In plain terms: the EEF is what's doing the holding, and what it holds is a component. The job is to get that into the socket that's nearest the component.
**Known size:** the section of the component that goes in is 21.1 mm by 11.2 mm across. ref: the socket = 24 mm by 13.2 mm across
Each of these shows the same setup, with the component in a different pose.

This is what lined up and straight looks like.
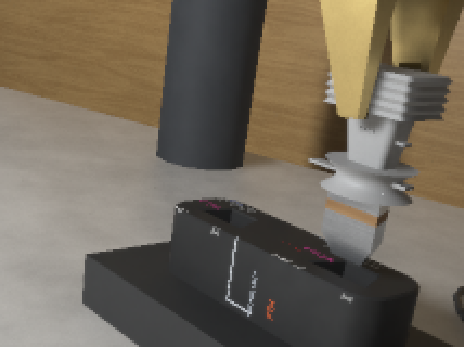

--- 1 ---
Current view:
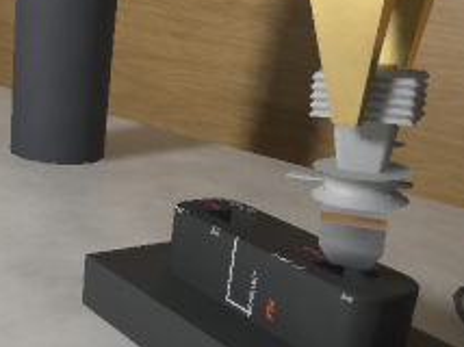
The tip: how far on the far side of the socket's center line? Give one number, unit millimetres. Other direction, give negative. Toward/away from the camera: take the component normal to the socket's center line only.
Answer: -3
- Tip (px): (352, 263)
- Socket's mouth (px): (349, 270)
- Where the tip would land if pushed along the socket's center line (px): (350, 273)

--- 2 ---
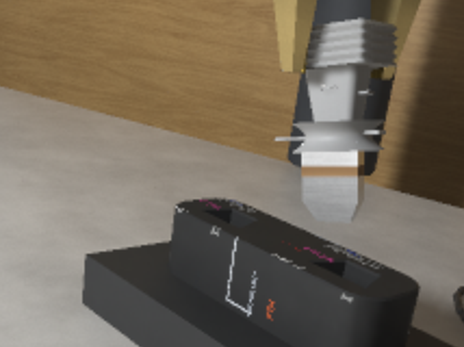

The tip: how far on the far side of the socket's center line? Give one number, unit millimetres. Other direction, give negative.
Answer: 1
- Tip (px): (338, 221)
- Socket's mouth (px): (349, 270)
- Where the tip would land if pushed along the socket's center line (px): (329, 265)

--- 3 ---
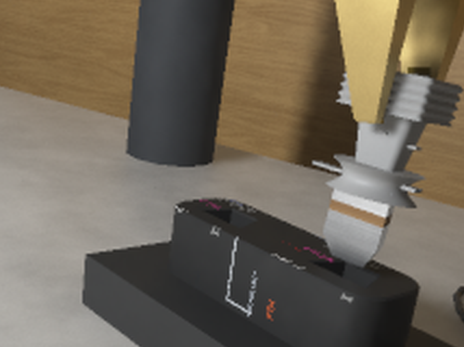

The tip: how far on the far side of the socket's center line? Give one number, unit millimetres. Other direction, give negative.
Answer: 0
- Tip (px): (352, 260)
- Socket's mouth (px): (349, 270)
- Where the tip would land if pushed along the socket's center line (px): (350, 270)

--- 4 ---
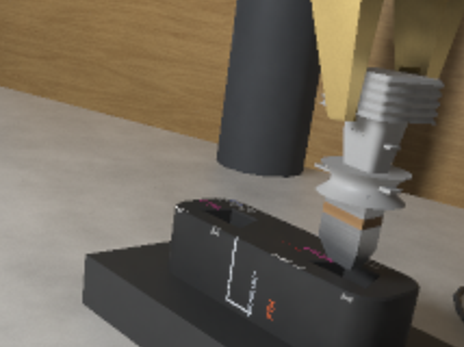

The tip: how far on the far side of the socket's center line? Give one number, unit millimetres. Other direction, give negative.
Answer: -4
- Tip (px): (346, 263)
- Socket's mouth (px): (349, 270)
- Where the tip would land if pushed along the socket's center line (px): (344, 273)
